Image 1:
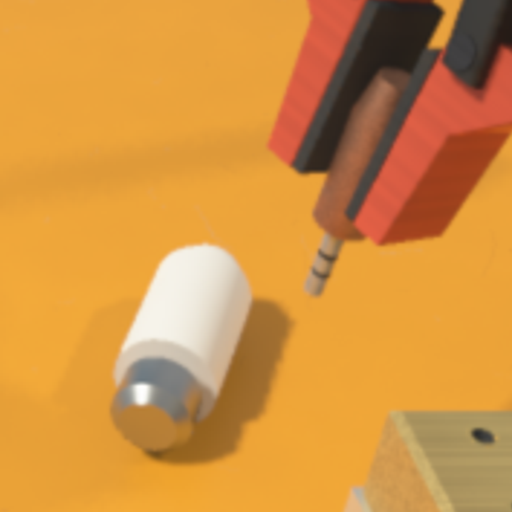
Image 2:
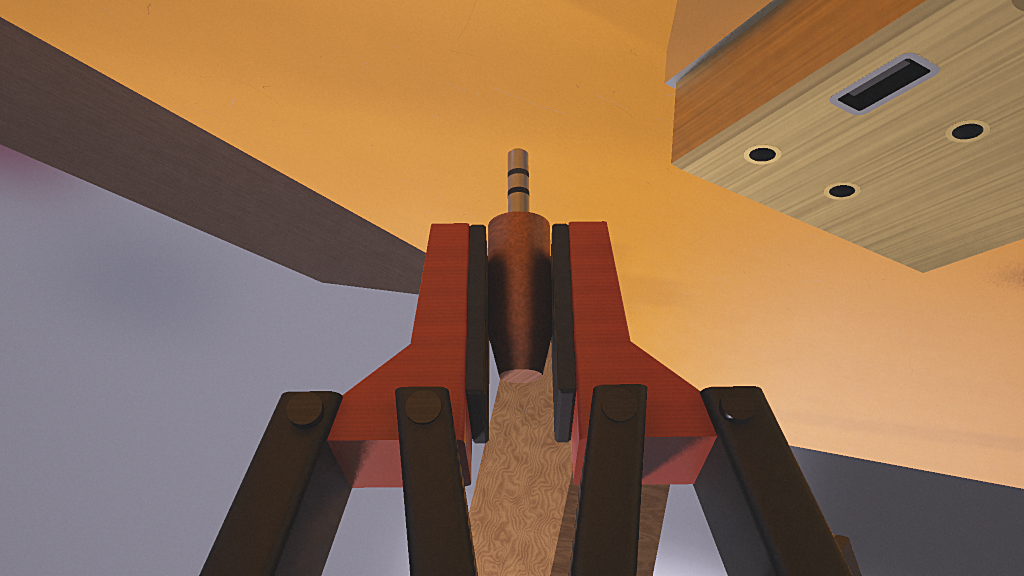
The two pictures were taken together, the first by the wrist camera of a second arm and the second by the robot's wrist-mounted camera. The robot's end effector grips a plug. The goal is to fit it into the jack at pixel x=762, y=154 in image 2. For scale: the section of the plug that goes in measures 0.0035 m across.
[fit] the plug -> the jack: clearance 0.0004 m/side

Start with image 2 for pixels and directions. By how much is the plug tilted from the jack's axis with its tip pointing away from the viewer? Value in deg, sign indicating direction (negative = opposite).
+1.0
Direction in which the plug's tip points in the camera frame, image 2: [-0.01, -0.91, 0.41]
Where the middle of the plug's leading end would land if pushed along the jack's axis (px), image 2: (520, 132)
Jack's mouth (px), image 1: (483, 436)

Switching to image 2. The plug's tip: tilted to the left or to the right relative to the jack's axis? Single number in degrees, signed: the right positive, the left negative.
-7.7

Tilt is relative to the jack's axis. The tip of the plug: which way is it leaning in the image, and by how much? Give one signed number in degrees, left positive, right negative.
7.7°
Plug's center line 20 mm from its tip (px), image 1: (353, 190)
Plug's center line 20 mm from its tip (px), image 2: (519, 260)
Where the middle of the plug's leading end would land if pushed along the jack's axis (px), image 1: (307, 312)
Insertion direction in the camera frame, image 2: [0.12, -0.92, 0.38]
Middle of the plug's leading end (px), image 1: (312, 292)

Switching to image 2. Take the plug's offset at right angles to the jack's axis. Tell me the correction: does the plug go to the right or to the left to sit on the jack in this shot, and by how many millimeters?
To the right, 40.0 millimeters

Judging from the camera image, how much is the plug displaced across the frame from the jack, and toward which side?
40.0 mm toward the left
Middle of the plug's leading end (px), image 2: (517, 152)
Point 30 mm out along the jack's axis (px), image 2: (759, 324)

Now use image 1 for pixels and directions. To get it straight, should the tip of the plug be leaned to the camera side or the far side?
Lean it 2.7° to the camera side.

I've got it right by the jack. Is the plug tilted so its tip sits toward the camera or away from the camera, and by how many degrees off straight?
Tip away from the camera, 2.7°

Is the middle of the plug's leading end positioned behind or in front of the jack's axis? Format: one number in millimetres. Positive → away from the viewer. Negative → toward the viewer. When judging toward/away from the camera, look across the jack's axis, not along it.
+20.4

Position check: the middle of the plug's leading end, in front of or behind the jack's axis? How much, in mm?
20.4 mm behind
